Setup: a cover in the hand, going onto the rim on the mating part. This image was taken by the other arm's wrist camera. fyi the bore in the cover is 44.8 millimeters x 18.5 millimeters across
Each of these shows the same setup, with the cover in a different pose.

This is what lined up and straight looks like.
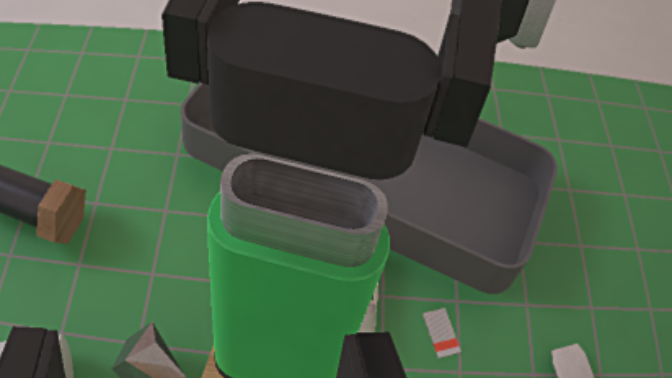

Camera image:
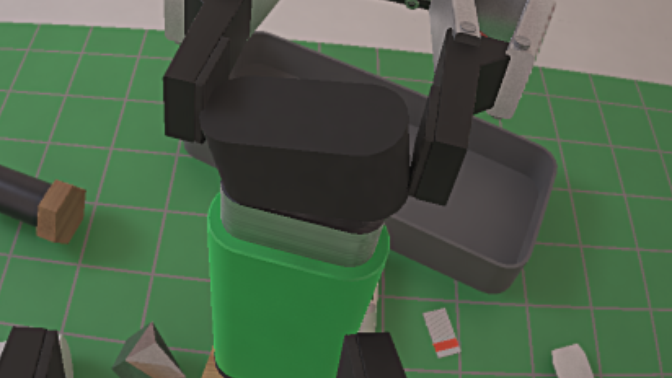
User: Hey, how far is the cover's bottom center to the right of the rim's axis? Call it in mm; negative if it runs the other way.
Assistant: 2.3
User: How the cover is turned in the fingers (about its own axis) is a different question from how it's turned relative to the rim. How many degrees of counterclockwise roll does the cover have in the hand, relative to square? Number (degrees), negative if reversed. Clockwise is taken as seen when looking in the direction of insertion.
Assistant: 0
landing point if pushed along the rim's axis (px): (313, 193)

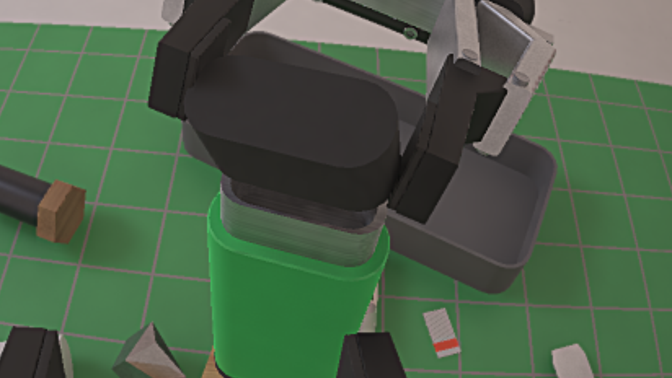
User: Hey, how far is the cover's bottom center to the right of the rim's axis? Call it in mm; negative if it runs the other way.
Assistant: -1.0
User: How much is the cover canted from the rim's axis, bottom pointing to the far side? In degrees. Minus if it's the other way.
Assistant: 14
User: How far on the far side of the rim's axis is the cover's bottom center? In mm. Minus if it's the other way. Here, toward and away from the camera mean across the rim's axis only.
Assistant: 2.1
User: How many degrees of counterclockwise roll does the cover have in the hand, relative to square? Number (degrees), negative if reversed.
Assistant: 4
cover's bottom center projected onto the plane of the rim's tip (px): (301, 185)

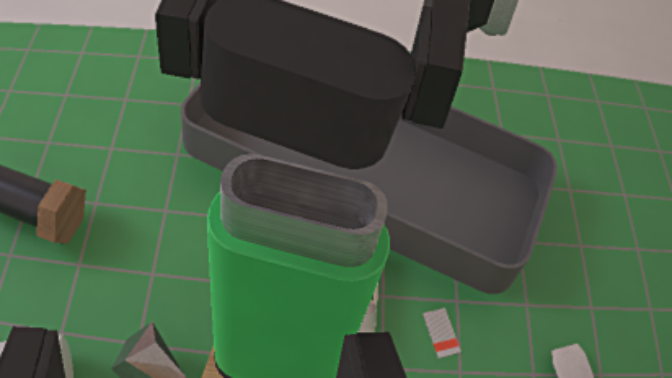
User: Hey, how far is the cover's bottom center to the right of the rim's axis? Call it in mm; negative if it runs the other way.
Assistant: -4.7
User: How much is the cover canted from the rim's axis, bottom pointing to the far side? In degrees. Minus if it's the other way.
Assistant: 1
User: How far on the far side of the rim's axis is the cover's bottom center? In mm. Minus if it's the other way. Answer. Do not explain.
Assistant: 9.3
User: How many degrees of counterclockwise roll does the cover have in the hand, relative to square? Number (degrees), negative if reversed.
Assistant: -7
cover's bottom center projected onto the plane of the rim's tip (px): (289, 161)

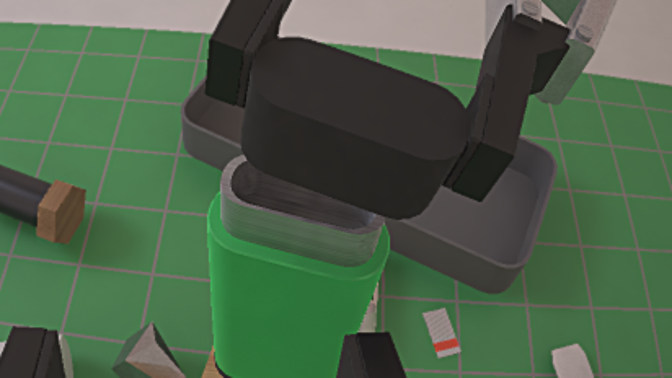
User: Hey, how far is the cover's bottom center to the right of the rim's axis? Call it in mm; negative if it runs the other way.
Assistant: 6.8
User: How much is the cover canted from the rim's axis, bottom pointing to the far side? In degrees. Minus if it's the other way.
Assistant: 3
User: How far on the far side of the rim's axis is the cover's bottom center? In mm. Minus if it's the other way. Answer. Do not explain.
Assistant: -0.9
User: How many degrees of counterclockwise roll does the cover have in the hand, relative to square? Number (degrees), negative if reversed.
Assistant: 2
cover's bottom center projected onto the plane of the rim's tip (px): (330, 200)

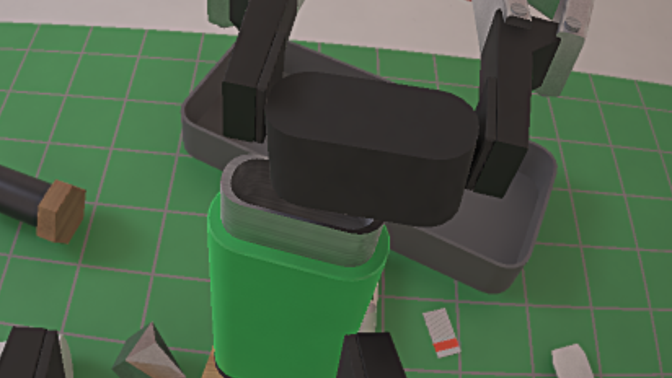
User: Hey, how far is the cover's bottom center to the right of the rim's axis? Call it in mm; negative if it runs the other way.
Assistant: 14.5
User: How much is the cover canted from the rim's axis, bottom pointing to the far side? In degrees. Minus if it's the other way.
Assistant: -1
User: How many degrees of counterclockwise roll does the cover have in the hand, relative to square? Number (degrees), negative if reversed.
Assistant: -1
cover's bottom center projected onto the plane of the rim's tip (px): (360, 202)

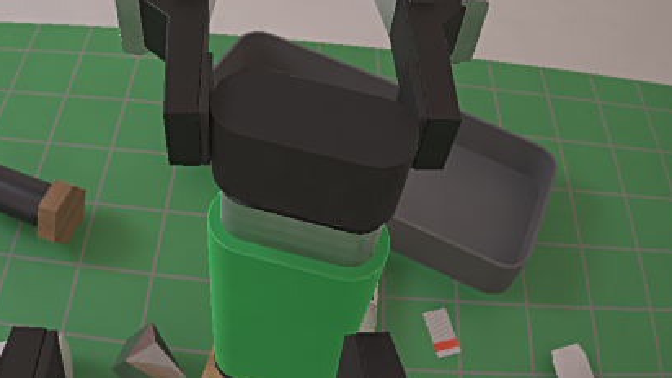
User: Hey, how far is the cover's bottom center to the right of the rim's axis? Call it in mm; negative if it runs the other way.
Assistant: -0.1
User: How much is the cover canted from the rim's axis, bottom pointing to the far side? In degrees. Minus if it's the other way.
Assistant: 0
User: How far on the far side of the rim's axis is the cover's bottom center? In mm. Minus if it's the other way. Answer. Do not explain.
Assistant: 0.4
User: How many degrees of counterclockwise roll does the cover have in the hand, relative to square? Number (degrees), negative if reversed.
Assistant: -16
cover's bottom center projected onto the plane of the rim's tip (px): (303, 191)

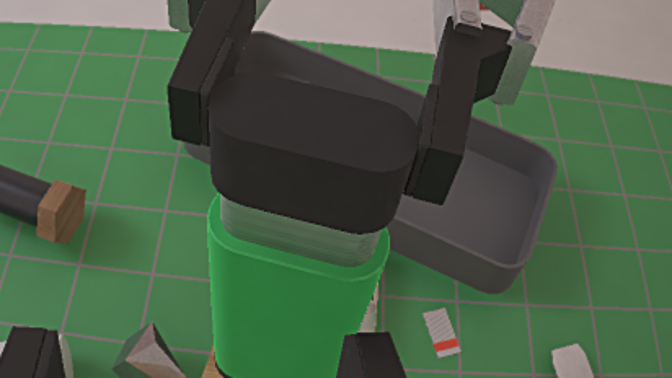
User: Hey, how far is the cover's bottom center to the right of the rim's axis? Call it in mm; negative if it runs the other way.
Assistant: -0.2
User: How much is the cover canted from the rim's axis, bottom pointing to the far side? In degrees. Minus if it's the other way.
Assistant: 0
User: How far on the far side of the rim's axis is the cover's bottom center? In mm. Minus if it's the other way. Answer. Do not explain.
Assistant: -0.8
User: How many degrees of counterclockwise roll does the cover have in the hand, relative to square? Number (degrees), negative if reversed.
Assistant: 0
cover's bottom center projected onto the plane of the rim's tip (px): (303, 195)
